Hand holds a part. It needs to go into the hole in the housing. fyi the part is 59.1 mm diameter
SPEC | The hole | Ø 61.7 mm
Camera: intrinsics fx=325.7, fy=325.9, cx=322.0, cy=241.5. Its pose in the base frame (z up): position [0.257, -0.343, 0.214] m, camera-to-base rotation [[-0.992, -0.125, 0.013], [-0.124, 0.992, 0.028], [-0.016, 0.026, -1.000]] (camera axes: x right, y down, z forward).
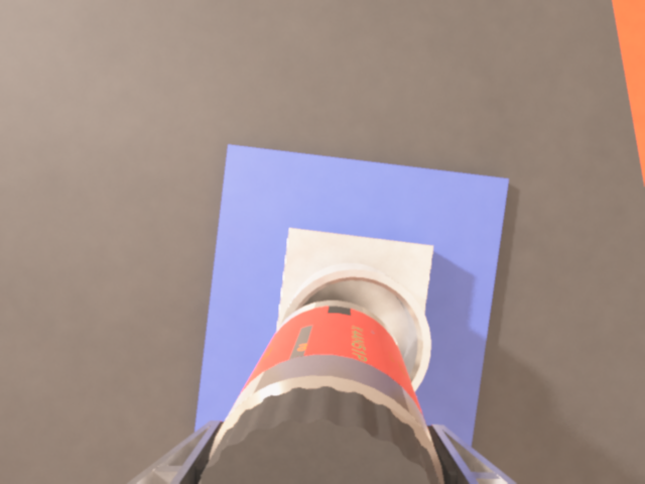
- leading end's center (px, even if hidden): (334, 363)
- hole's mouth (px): (354, 345)
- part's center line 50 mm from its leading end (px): (326, 443)
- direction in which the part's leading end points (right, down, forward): [0.08, -0.10, 0.99]
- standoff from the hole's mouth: 10 mm
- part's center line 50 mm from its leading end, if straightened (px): (337, 431)
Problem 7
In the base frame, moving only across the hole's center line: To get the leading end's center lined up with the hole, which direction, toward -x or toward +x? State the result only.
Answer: -x
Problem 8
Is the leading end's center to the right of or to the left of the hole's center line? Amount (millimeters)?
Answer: left, 10 mm
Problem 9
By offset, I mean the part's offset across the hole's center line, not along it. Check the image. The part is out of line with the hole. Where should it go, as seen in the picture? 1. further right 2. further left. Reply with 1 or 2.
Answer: 1
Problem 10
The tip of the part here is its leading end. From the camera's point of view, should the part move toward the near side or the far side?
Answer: Toward the near side.
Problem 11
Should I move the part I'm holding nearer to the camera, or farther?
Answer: I should move it nearer.
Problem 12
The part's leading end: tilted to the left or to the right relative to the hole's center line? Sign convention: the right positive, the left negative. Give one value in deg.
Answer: 4
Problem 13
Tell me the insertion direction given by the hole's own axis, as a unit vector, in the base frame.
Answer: [0.00, 0.00, -1.00]
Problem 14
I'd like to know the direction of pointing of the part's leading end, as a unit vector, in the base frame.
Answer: [-0.05, -0.09, -0.99]
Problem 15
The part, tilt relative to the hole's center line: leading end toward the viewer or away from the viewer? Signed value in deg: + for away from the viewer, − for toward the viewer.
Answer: -4
